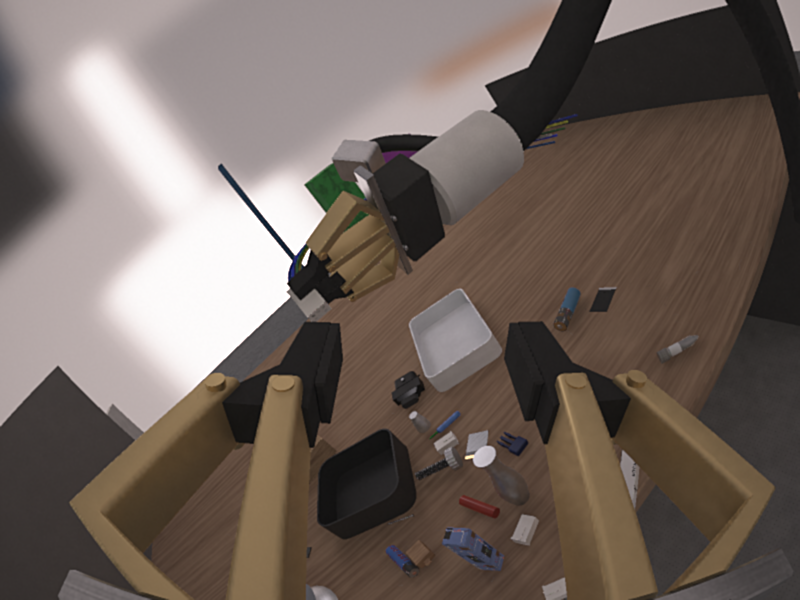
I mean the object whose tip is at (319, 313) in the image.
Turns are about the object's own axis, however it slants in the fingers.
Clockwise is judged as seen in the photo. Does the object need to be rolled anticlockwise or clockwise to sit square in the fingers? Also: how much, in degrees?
0°

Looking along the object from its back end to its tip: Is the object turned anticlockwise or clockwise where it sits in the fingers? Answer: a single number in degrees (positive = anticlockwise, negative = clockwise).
0
